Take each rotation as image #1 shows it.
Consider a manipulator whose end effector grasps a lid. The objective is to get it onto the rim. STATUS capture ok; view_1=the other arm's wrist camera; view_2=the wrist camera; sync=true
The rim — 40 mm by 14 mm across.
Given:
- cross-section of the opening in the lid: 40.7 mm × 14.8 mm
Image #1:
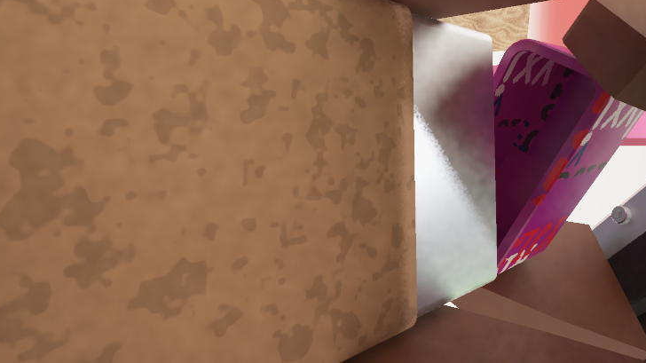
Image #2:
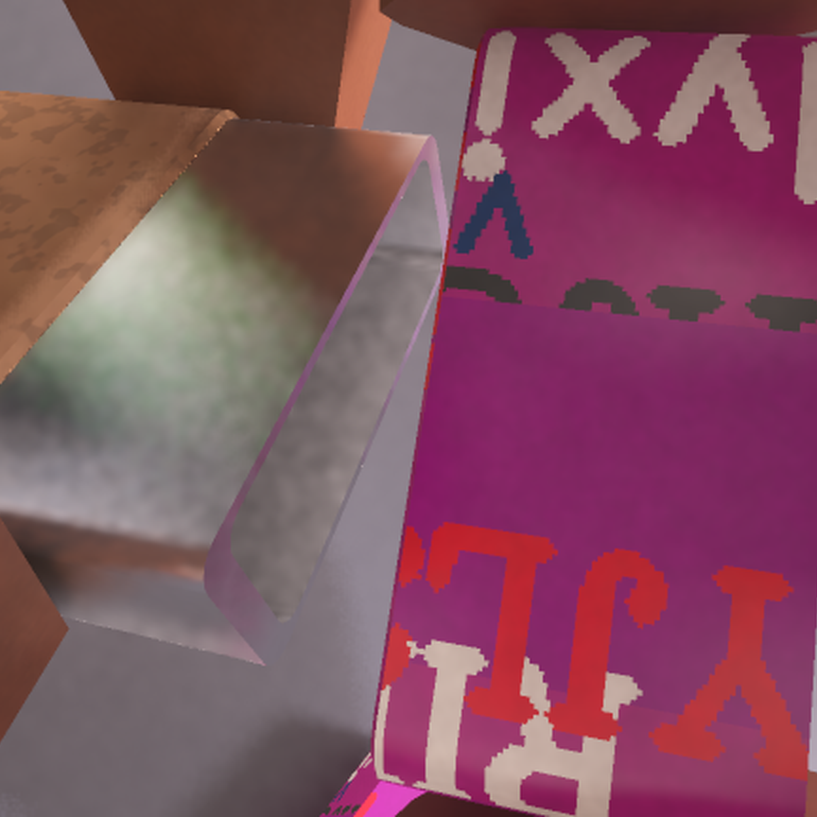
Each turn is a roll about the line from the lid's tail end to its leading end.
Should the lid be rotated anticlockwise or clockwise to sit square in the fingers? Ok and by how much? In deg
clockwise, 10°
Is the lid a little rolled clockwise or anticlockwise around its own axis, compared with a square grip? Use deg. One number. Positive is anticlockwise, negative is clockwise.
10
